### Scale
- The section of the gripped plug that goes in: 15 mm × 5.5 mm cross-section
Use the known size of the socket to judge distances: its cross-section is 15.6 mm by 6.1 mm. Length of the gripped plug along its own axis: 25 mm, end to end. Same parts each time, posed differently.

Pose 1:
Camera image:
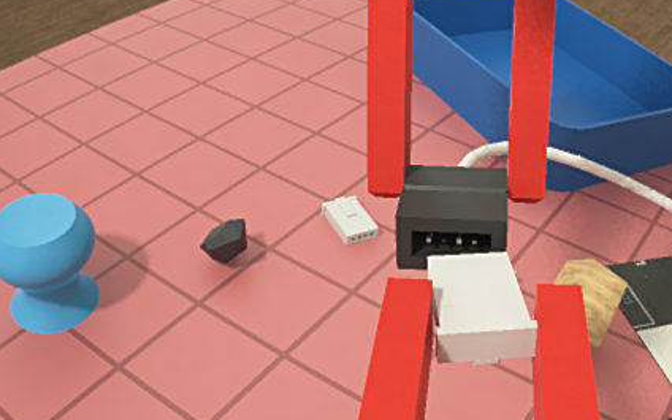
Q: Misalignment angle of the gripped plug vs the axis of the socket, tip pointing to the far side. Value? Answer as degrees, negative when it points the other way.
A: 3

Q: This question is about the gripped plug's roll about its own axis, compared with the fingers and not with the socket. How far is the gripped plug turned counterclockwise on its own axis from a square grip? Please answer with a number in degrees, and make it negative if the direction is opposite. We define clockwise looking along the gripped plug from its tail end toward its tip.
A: 0

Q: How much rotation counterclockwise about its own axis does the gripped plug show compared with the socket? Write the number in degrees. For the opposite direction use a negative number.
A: 0

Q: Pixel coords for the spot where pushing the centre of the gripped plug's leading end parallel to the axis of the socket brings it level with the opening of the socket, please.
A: (468, 250)

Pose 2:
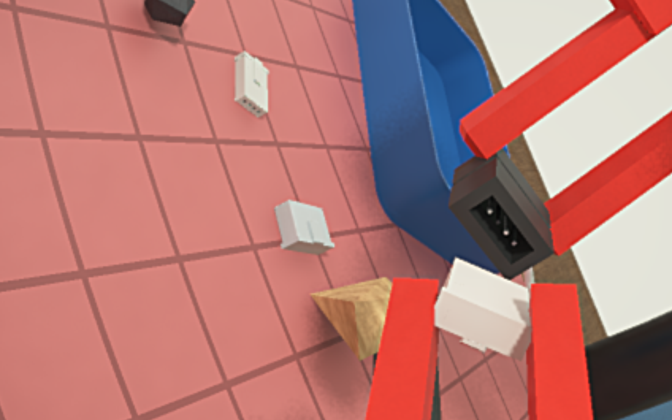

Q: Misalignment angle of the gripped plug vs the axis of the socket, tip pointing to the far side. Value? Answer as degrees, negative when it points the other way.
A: 14

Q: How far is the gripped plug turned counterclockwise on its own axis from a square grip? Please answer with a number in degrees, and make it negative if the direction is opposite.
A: -21

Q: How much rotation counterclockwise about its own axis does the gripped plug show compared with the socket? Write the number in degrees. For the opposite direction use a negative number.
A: 32

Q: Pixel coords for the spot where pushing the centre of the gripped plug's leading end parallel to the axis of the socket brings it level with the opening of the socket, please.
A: (488, 244)

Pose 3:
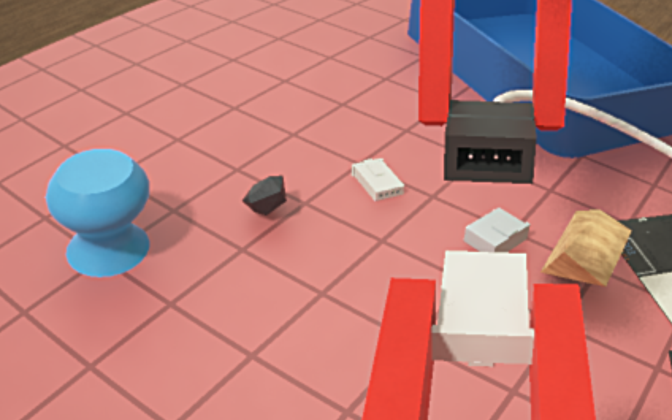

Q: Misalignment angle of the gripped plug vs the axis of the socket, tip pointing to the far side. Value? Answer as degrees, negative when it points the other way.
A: 0

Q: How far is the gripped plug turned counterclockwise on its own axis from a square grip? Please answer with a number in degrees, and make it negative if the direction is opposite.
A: 0

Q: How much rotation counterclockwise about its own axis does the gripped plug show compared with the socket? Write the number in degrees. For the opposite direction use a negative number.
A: 0

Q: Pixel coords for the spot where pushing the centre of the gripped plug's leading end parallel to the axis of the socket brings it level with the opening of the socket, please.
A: (489, 160)

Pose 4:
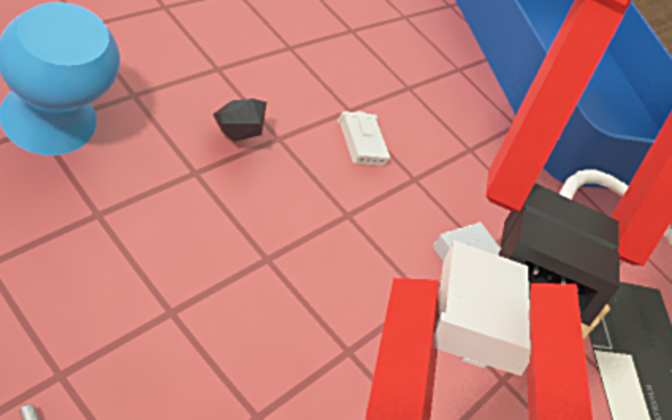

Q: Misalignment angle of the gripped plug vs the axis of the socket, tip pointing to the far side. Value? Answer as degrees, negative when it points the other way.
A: 5

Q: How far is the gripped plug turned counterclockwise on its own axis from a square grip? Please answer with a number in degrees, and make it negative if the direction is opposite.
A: -21

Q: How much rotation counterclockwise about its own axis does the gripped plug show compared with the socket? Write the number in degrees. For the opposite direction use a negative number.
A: 2

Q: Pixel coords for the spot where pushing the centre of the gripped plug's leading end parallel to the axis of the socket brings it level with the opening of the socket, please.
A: (486, 259)

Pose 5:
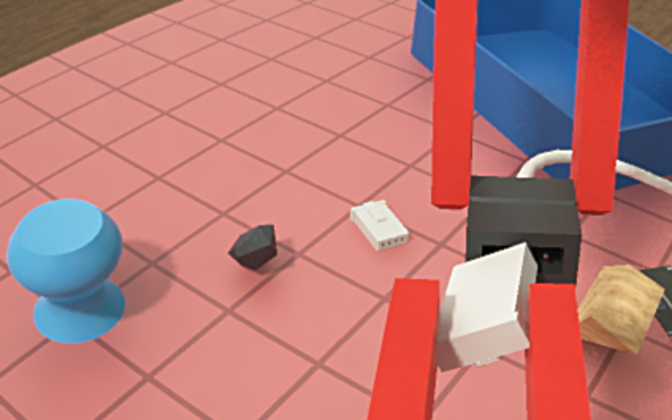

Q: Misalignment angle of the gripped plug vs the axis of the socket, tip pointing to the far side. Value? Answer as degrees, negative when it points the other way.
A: 2

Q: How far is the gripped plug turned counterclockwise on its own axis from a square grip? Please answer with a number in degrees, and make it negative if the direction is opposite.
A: 27

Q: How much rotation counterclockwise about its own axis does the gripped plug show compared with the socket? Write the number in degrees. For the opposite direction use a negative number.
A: 27

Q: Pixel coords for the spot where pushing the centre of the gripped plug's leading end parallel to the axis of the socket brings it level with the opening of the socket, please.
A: (495, 262)

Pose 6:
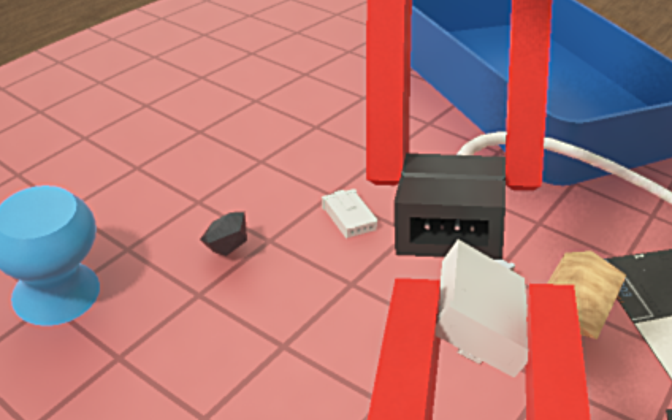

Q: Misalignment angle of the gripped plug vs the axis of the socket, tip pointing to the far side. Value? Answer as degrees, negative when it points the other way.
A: 5

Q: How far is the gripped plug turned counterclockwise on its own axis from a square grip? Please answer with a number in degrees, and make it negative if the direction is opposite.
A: -32

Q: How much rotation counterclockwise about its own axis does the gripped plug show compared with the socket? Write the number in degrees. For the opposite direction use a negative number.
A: -32

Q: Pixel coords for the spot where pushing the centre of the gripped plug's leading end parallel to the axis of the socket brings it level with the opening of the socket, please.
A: (484, 247)

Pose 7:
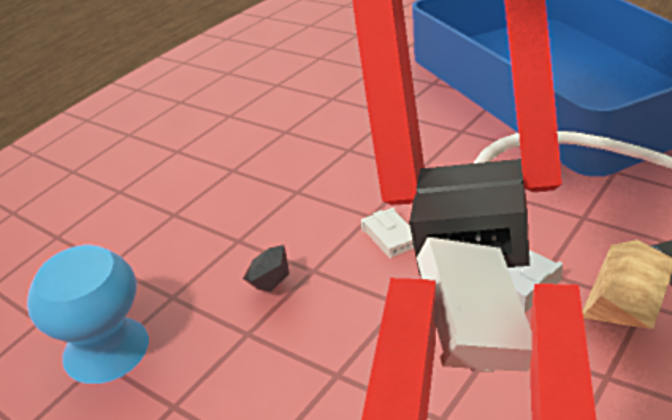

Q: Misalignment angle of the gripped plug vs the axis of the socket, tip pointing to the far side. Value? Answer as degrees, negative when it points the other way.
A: -13

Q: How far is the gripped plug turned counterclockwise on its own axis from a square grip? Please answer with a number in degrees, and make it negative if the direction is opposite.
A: -25

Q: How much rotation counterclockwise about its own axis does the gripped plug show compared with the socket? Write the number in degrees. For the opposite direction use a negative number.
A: -31

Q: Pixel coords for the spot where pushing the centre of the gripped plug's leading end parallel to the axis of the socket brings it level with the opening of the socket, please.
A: (459, 243)

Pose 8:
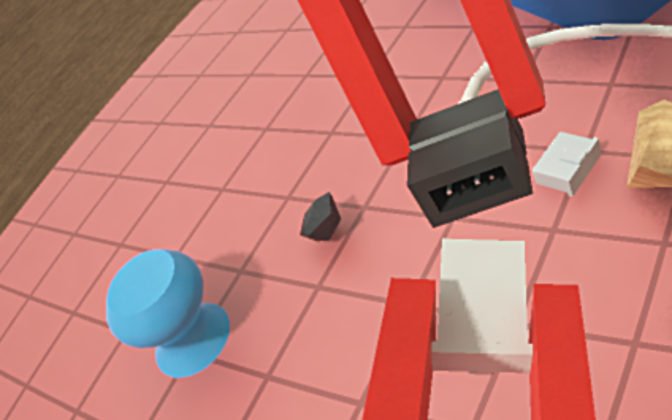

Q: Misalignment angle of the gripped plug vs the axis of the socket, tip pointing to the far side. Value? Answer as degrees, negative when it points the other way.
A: -7

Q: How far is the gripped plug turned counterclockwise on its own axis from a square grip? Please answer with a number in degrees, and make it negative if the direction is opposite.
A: -1

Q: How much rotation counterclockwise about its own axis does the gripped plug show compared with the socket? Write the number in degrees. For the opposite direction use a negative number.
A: -24

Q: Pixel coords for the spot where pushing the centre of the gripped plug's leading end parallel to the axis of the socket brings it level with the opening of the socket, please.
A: (479, 205)
